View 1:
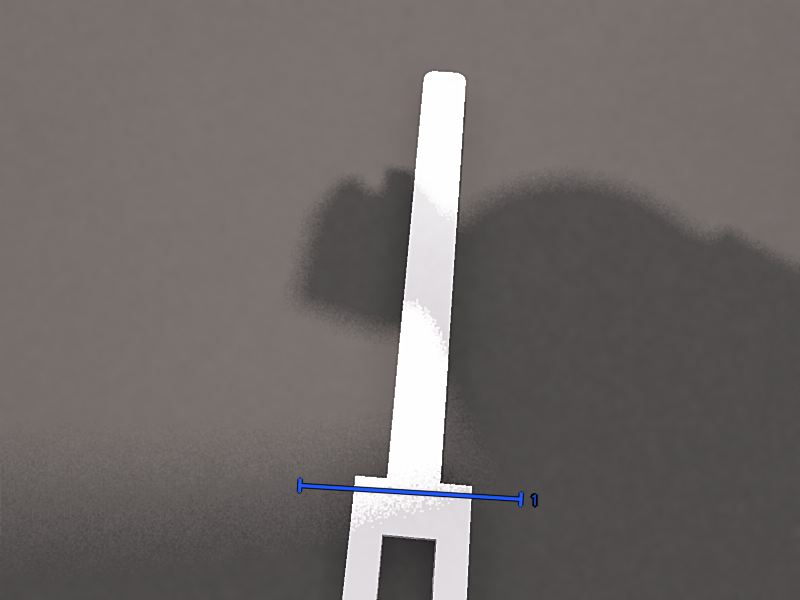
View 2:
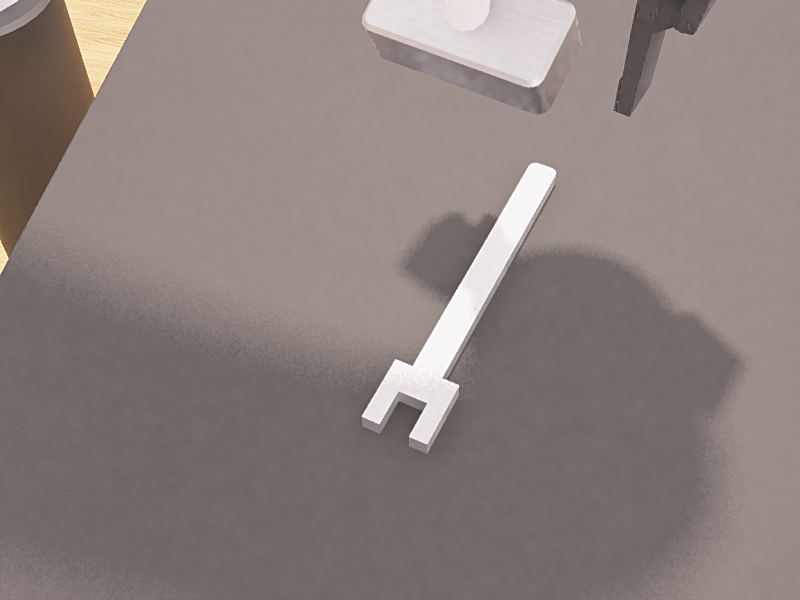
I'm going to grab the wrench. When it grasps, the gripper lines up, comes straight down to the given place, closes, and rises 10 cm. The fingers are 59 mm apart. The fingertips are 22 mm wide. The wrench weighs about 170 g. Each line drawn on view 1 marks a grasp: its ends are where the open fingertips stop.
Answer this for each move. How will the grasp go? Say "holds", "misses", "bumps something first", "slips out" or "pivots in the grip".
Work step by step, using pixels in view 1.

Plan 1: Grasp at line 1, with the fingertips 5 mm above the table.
Open fingertips: [299, 485] and [520, 499]
Way in: clear.
The fingers overlap it by 3 mm from their tips.
Width at the pads: 30 mm
Once gripped, the pads press on it head-on.
Weight: about 170 g
Center of mass: [425, 330], 47 mm horizontally from the middle of where it's gripped
The pads can hold that.
Answer: holds
